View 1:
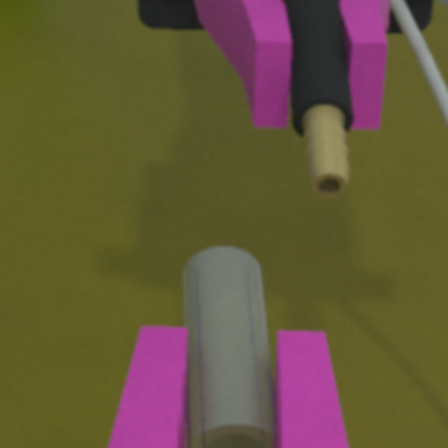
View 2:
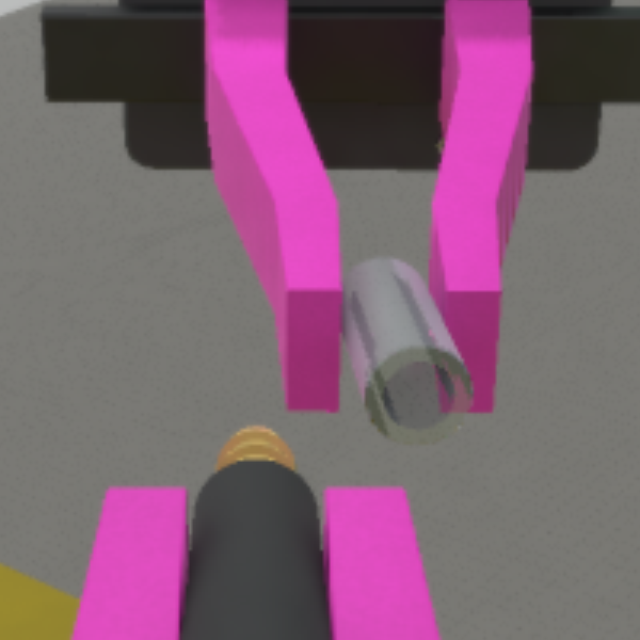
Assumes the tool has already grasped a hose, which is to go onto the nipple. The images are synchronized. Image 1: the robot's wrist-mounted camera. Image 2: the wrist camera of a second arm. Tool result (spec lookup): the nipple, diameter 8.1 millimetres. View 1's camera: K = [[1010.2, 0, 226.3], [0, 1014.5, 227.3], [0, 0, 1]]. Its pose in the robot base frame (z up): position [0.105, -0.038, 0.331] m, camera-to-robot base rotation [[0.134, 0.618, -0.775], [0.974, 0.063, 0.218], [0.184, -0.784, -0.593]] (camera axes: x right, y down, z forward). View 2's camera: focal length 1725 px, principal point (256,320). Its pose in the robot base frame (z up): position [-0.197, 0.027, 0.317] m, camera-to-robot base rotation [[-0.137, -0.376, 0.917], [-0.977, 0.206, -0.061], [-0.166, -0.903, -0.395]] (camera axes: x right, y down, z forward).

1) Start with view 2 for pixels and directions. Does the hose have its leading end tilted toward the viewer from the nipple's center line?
No
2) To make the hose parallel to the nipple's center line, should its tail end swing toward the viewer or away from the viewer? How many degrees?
5° away
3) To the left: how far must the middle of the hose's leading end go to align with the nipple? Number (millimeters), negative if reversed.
+18.8
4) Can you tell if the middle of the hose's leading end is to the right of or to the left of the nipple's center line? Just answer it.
Right
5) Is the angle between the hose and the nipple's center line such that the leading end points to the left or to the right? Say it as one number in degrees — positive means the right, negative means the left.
+2
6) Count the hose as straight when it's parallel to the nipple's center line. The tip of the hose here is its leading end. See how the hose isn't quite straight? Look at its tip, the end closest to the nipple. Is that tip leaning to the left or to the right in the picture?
Right
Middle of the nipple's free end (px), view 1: (329,186)
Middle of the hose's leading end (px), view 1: (221,273)
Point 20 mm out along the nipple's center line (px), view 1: (336,270)
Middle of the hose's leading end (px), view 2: (419,395)
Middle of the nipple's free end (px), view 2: (256,455)
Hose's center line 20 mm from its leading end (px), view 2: (396,339)
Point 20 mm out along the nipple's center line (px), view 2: (256,398)
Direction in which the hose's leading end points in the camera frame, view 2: [0.06, 0.32, -0.95]
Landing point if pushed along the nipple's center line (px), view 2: (437,454)
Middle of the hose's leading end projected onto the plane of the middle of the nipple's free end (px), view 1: (222,184)
